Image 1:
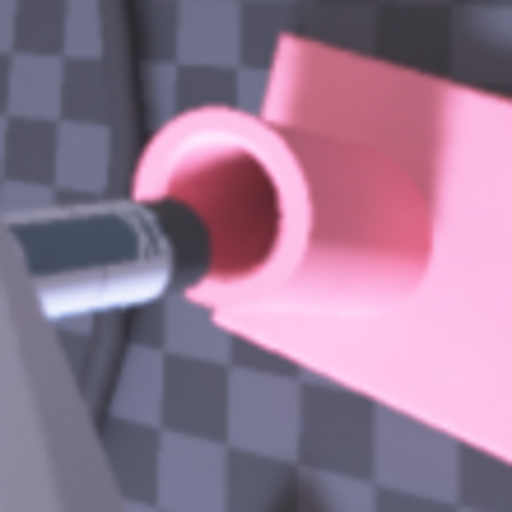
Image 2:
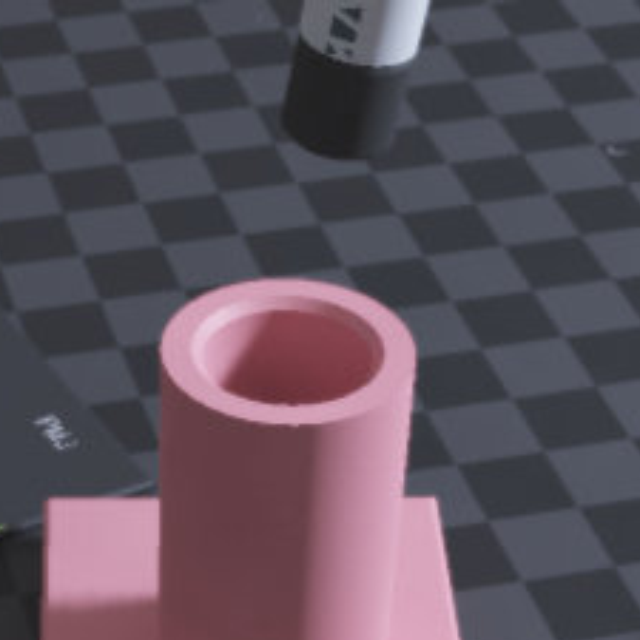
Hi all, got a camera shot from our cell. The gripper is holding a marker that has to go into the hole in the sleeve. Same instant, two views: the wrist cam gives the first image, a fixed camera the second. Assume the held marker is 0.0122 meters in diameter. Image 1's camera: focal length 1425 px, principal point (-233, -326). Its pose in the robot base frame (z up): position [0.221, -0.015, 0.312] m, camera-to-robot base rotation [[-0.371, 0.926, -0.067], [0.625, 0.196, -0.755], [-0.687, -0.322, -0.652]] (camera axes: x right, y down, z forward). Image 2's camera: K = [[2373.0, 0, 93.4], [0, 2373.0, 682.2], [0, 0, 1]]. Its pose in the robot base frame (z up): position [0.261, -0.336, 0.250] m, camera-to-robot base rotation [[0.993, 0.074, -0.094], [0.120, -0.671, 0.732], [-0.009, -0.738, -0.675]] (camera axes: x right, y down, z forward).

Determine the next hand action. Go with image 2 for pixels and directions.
Tilt the marker's rear end 8° to the left, pivoting on its leading end. Move the marker 4 mm to the left and 7 mm nearer to the camera. Then slide it straight in.
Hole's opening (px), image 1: (218, 205)
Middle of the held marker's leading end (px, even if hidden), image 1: (175, 243)
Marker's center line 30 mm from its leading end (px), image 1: (44, 263)
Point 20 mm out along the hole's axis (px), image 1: (150, 194)
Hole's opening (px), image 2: (287, 349)
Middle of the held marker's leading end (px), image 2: (335, 135)
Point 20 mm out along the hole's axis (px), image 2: (296, 189)
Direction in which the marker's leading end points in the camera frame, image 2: [-0.13, 0.73, 0.67]
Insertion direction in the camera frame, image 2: [0.01, 0.74, 0.67]
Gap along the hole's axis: 22 mm
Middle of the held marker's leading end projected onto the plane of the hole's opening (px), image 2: (323, 314)
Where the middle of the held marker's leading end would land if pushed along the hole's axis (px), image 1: (252, 252)
